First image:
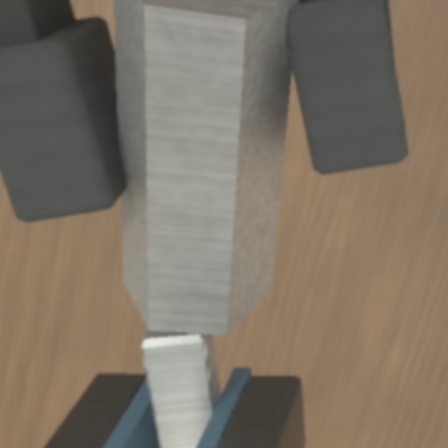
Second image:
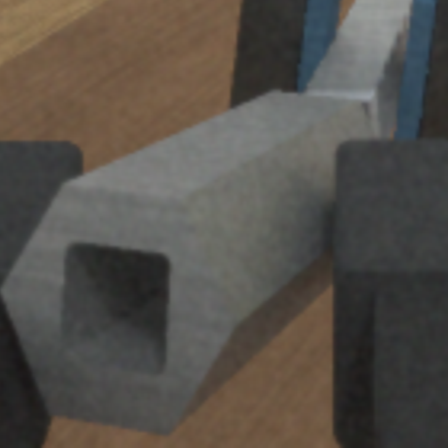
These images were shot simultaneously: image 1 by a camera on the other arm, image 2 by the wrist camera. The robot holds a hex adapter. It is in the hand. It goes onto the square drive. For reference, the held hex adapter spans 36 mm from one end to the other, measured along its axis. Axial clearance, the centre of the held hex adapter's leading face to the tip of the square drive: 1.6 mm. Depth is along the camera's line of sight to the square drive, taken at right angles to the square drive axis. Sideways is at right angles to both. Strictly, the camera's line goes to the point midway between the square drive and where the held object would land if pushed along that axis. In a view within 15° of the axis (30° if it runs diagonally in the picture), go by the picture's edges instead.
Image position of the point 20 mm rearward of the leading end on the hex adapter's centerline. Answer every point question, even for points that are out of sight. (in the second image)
(220, 237)
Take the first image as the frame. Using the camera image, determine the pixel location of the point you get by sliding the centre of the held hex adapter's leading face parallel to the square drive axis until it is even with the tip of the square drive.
(199, 301)
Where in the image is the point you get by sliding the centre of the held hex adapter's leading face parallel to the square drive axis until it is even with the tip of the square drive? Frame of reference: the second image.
(316, 169)
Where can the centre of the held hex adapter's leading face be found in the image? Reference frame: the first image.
(198, 289)
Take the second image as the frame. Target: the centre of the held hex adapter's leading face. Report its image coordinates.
(313, 176)
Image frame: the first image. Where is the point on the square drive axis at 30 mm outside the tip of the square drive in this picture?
(132, 46)
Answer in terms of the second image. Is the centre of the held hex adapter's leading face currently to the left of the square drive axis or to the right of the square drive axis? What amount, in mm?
0.5 mm left
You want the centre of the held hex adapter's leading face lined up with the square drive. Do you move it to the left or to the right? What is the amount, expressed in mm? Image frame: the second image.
0.5 mm right
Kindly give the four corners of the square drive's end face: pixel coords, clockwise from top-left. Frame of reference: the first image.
(151, 308), (204, 303), (199, 334), (144, 339)
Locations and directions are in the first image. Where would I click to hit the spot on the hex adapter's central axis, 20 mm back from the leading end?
(203, 135)
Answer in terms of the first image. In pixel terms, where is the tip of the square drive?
(175, 321)
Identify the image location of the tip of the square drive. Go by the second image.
(339, 131)
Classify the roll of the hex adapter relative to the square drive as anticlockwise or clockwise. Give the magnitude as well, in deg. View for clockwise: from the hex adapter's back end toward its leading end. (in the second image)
4° clockwise
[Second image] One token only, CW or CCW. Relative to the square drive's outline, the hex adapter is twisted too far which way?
CW
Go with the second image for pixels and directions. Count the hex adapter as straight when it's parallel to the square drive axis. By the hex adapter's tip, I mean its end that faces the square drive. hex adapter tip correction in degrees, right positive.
-12
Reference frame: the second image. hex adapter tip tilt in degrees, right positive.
12
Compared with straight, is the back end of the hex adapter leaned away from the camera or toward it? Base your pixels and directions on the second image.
Toward the camera
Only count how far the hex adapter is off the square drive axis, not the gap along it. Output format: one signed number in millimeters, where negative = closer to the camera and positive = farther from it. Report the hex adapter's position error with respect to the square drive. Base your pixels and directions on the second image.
3.8
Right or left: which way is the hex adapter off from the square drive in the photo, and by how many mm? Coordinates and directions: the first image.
Right, 2.7 mm
